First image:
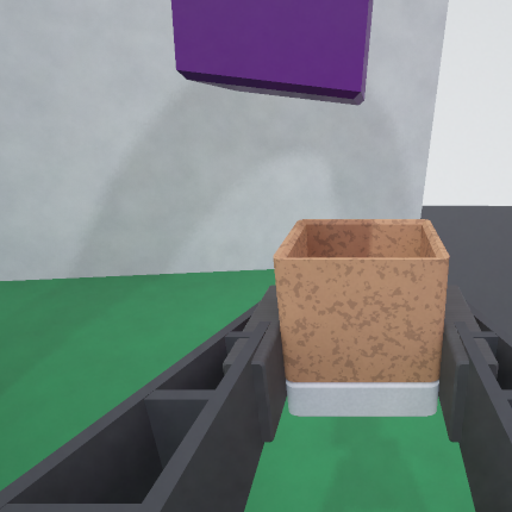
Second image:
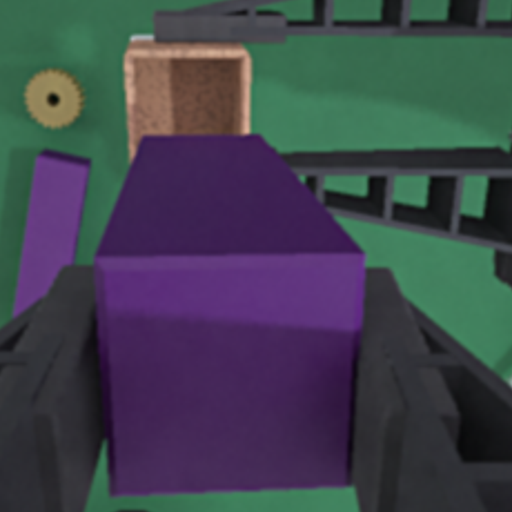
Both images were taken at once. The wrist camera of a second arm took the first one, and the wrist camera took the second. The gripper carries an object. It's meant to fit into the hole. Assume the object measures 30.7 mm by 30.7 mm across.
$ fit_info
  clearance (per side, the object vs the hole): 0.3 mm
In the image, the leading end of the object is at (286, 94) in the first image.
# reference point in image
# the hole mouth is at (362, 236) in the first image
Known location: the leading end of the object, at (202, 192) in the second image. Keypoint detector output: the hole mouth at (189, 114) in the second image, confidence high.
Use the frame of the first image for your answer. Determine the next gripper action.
Tilt the object's back end 6° left, pivoting on its tip. Move the object 0.0152 m right and 0.0009 m away from the camera. Then slide it straight in.
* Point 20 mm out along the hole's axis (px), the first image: (361, 145)
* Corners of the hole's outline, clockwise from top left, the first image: (305, 220), (421, 220), (438, 256), (284, 256)
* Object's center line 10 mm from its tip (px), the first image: (287, 36)
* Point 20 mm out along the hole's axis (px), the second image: (191, 128)
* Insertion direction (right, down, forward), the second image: [-0.10, -0.44, 0.89]
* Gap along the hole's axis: 0.0296 m
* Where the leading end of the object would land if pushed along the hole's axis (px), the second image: (198, 164)
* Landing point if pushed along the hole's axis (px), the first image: (297, 238)

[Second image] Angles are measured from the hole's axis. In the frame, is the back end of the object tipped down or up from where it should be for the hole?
up

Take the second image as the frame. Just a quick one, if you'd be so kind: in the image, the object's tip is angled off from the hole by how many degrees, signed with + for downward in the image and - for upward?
+6°
